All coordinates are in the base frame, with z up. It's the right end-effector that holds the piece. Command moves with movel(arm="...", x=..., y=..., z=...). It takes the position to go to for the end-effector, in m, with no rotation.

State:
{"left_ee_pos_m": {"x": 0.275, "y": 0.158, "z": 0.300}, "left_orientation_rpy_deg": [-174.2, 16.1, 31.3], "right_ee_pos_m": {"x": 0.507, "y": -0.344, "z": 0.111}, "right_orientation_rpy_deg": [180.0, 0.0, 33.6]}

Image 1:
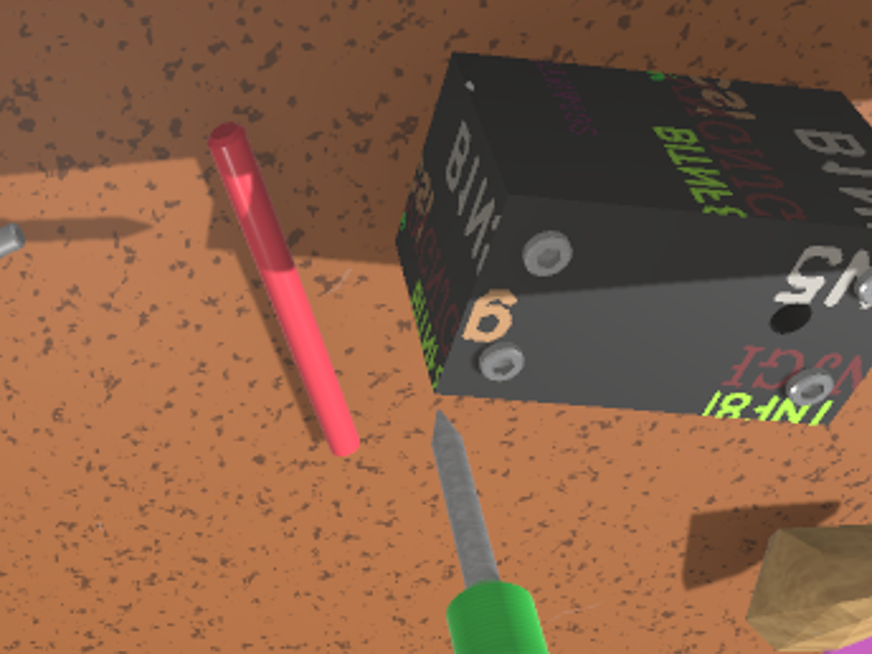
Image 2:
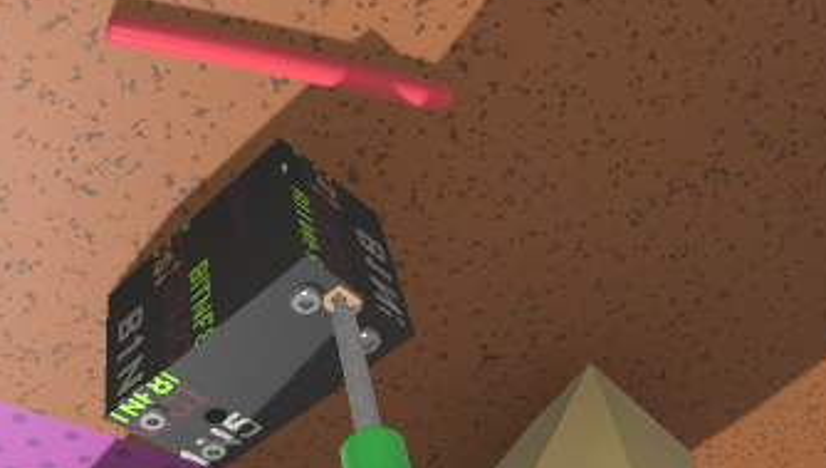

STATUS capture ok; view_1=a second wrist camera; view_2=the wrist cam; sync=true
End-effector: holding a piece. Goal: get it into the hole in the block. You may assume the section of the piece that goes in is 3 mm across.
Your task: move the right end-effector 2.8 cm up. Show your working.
Now at {"x": 0.507, "y": -0.344, "z": 0.111}
Move by {"x": 0.000, "y": 0.000, "z": 0.028}
x: 0.507 + 0.000 = 0.507
y: -0.344 + 0.000 = -0.344
z: 0.111 + 0.028 = 0.139
Answer: movel(arm="right", x=0.507, y=-0.344, z=0.139)

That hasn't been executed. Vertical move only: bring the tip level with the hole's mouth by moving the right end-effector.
movel(arm="right", x=0.507, y=-0.344, z=0.105)
